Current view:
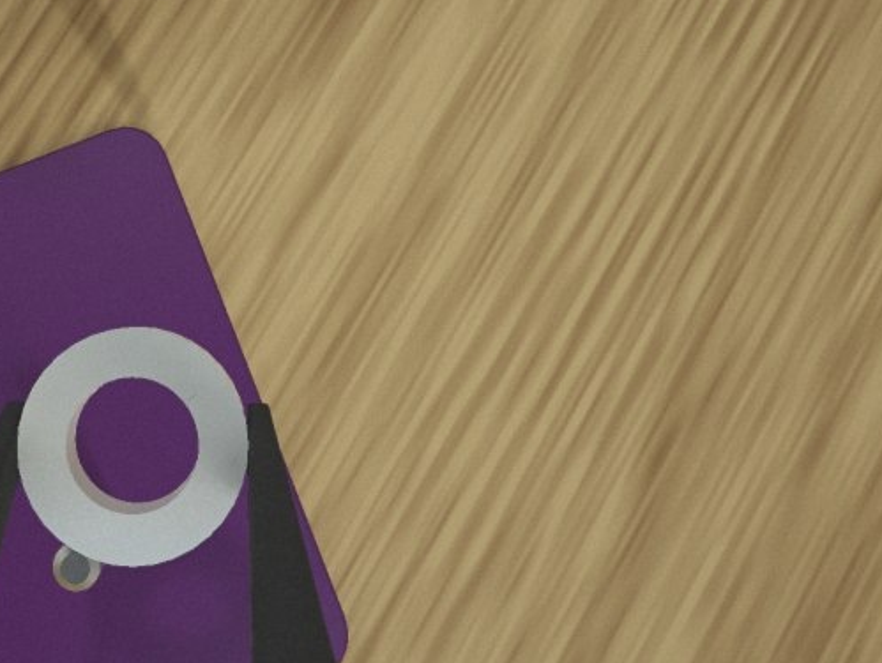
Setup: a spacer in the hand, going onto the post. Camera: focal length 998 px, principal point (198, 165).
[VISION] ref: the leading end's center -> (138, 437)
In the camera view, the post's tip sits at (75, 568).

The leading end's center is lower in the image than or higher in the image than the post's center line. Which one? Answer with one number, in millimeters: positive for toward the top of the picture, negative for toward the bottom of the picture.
23.8
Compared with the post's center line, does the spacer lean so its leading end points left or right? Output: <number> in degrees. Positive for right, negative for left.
0
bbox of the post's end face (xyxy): [60, 553, 89, 584]
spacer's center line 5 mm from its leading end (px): (134, 442)
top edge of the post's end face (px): (75, 553)
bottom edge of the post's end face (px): (74, 584)
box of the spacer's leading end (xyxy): [29, 327, 247, 551]
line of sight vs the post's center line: 16°
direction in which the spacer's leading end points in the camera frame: [0.04, 0.14, 0.99]
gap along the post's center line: 31.7 mm
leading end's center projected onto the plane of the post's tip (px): (156, 413)
